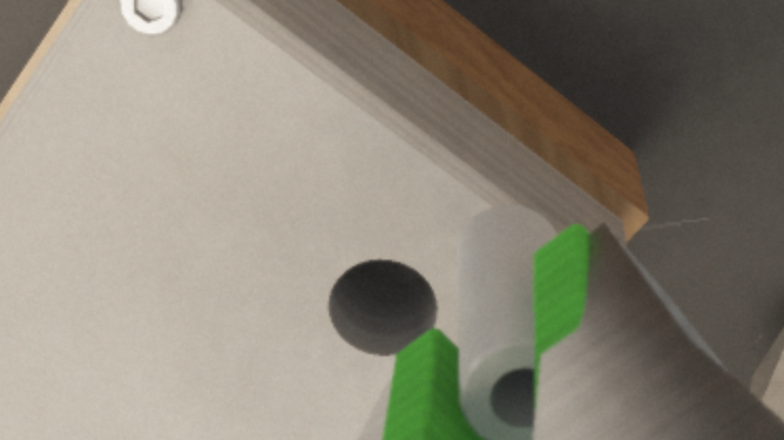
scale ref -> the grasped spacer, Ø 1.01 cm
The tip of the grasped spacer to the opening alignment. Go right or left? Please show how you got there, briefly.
Tip at (508, 253), opening at (383, 308)
Gap along the axis ≈ 11.3 mm
Pushed straight in, it lands at (507, 207)
Its miss has a component of 115.9 px right
Scale that way ≈ 9.39 px/mm
Offset = 115.9 / 9.39 = 12.3 mm
Answer: left
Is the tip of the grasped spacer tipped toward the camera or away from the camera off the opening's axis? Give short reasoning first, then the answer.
If it were straight, the grasped spacer would be seen about 25° from end-on
It's seen about 24° from end-on
Its rear end leans 25 - 24 = 1° toward the camera, so its tip points away from the camera
Answer: away
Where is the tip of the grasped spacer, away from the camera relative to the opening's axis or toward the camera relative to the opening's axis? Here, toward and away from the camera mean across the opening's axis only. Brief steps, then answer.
Tip at (508, 253), opening at (383, 308)
Gap along the axis ≈ 11.3 mm
Pushed straight in, it lands at (507, 207)
Its miss has a component of 111.8 px toward the camera
Scale that way ≈ 8.46 px/mm
Offset = 111.8 / 8.46 = 13.2 mm
Answer: toward
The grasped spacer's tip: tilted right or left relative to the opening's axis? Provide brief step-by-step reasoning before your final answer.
Tip at (508, 253)
20 mm back along its center line: (518, 348)
If it were straight, that would be at (509, 354)
The difference has a component of 8.3 px right
At about 11.81 px/mm, that's 8.3 / 11.81 = 0.7 mm
Its rear end leans asin(0.7 / 20) = 2° that way, so its tip points left
Answer: left
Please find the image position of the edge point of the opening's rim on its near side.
(386, 259)
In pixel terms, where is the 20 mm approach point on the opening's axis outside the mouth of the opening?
(367, 405)
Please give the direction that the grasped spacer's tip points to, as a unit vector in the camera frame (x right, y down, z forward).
[-0.05, -0.46, 0.89]
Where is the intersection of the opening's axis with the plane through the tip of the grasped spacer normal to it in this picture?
(374, 360)
